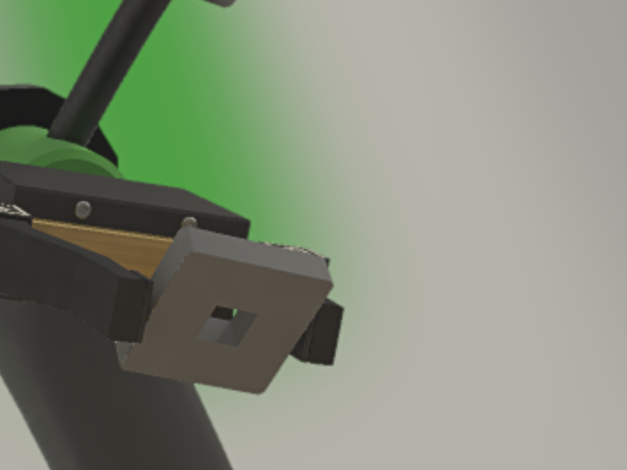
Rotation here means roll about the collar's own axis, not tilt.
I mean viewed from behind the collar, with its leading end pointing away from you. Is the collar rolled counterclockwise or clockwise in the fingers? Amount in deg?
counterclockwise, 5.1°
